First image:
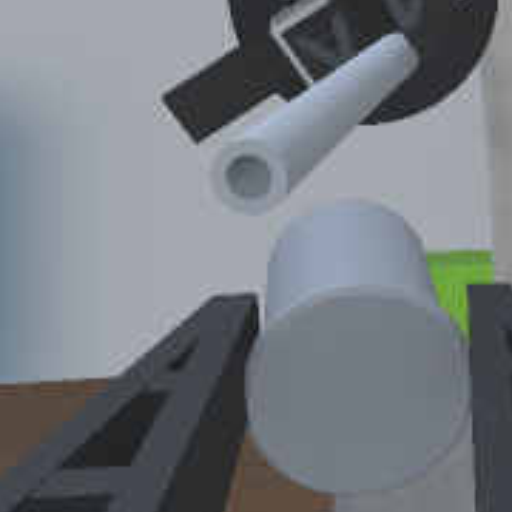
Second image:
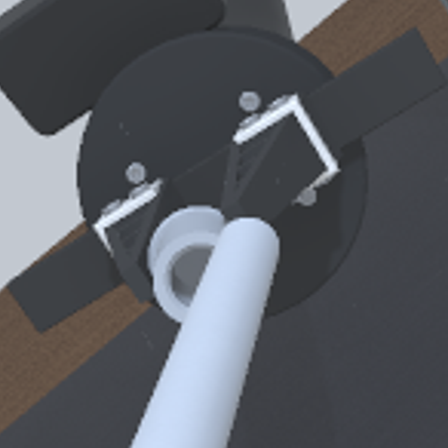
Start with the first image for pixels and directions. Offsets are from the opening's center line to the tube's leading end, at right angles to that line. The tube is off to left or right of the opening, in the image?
Left
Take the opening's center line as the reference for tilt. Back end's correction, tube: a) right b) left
b
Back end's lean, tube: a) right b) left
a
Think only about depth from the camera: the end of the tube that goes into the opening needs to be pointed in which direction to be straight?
Away from the camera
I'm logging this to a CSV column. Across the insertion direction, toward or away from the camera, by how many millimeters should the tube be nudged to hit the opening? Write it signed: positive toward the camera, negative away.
-3.2
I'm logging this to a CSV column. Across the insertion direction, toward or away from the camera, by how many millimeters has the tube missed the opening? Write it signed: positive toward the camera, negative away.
3.2
